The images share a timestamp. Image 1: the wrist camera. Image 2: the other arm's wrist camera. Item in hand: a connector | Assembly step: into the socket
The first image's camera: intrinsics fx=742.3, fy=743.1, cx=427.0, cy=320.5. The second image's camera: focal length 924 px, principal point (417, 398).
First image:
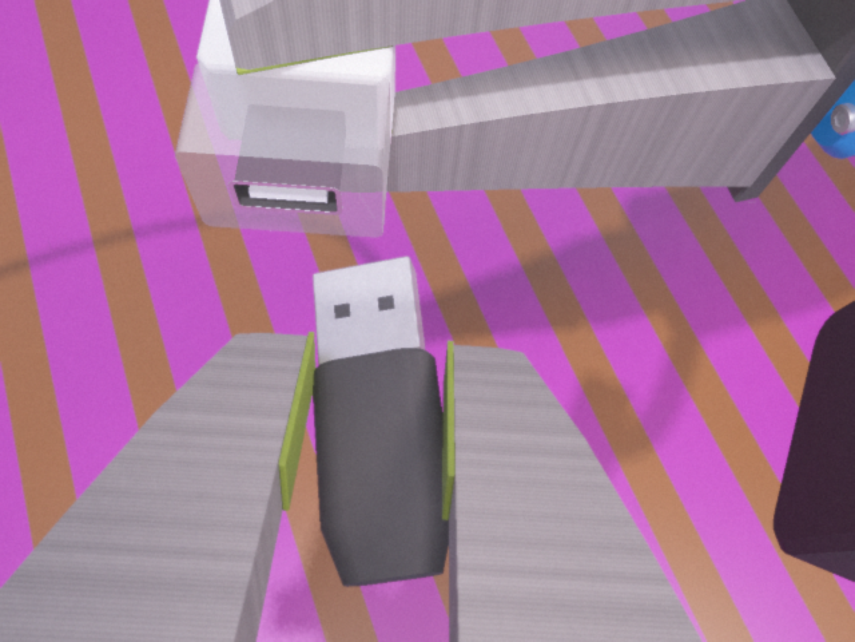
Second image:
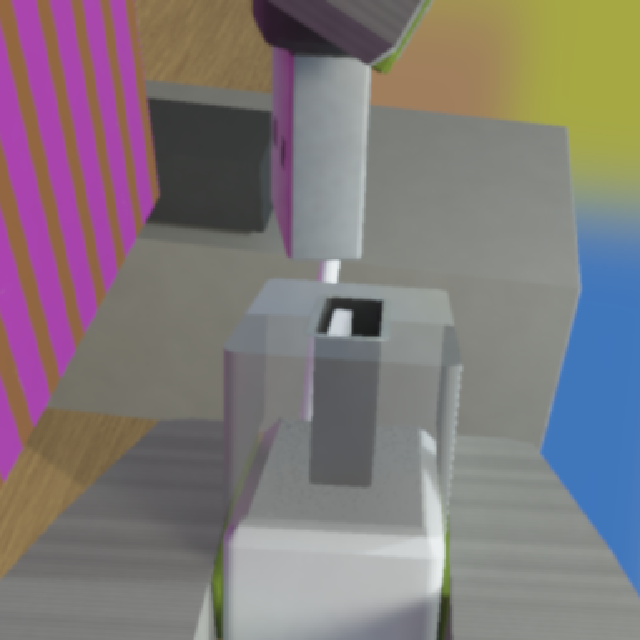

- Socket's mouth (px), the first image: (286, 198)
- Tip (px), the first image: (364, 272)
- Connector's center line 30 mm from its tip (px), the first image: (387, 521)
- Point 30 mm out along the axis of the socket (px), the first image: (251, 435)
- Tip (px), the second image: (312, 229)
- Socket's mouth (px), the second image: (351, 315)
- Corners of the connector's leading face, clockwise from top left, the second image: (270, 201), (333, 202), (361, 262), (287, 262)
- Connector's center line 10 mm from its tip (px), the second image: (317, 71)
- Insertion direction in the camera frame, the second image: [-0.07, 0.94, 0.33]
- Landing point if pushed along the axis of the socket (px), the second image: (308, 350)
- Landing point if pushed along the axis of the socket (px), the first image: (370, 214)
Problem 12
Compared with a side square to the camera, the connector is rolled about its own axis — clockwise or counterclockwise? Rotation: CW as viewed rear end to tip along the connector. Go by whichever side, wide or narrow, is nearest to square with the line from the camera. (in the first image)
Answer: Counterclockwise
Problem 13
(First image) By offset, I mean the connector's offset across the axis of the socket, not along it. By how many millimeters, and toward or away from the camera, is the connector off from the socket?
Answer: 1.0 mm away from the camera.
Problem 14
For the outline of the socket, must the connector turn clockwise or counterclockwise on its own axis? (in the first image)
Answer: Clockwise
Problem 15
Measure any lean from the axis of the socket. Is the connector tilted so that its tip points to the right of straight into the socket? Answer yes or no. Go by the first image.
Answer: no
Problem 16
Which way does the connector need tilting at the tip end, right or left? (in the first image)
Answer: Right
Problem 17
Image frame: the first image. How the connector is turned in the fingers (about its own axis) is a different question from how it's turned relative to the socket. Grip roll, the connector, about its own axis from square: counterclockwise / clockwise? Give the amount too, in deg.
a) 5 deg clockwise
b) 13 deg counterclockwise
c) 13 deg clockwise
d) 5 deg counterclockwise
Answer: b
